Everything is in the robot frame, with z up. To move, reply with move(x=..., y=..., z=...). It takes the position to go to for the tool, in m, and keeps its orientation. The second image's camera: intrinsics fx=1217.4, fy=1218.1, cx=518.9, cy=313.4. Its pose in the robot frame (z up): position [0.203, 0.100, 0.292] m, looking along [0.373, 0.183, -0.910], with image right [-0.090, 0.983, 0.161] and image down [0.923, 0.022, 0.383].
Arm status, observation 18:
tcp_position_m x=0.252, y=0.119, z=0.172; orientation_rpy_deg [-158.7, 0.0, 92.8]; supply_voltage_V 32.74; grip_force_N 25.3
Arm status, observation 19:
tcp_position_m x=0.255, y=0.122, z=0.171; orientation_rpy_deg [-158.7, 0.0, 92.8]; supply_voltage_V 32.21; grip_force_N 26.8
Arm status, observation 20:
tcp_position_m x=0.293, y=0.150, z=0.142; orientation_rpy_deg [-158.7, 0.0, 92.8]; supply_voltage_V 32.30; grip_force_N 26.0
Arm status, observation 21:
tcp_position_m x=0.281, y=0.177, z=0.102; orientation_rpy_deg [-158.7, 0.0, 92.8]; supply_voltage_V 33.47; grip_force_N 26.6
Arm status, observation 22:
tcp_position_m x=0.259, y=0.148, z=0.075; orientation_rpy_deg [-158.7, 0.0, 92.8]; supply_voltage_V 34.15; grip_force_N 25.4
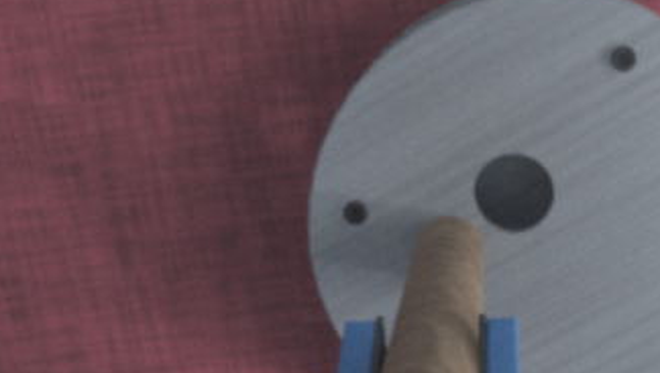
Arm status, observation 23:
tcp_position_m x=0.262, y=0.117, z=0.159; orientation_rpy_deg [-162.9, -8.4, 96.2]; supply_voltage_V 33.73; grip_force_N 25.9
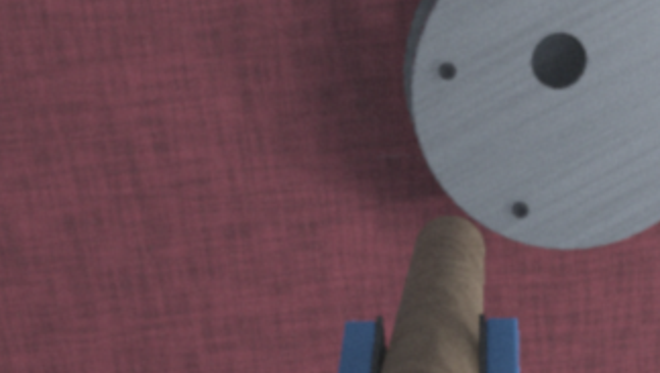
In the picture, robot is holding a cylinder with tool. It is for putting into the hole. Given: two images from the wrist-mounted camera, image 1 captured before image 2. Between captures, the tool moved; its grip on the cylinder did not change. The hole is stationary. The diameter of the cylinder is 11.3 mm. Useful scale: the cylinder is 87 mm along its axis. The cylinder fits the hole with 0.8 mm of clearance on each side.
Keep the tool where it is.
move(x=0.262, y=0.117, z=0.159)
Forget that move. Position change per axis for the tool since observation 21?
x=-0.019, y=-0.060, z=0.057
